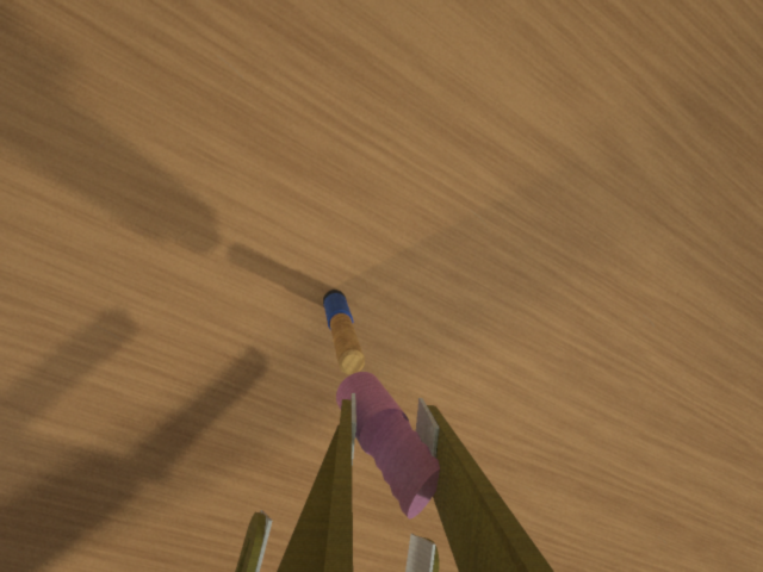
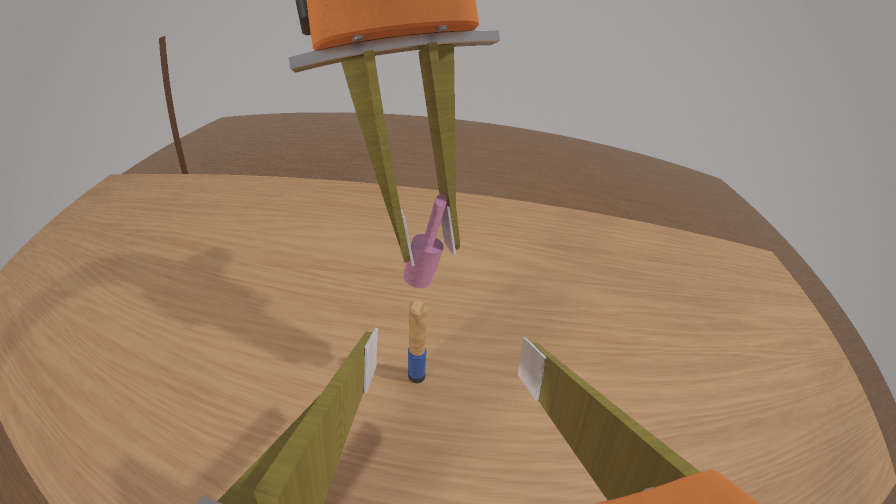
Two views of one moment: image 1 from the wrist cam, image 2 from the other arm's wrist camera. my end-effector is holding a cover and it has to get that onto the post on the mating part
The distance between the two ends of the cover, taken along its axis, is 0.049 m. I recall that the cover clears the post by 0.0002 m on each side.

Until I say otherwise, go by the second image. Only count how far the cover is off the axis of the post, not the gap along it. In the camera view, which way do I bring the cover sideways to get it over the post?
To the right

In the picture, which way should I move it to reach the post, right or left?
right

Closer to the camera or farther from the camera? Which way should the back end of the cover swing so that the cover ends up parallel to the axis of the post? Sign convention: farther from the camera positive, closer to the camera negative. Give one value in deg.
-2

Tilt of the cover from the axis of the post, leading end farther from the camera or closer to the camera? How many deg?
Closer, 2°

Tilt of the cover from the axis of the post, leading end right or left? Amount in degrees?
Left, 12°

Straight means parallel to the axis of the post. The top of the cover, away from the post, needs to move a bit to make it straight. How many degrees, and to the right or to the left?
12° to the left
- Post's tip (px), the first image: (352, 363)
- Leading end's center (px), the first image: (358, 392)
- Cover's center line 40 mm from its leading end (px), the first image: (409, 469)
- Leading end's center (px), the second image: (417, 278)
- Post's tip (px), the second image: (418, 306)
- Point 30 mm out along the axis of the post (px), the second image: (419, 267)
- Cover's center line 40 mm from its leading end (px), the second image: (436, 215)
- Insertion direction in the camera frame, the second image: [-0.08, 0.79, 0.60]
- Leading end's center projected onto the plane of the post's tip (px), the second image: (416, 306)
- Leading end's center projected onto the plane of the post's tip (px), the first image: (350, 363)
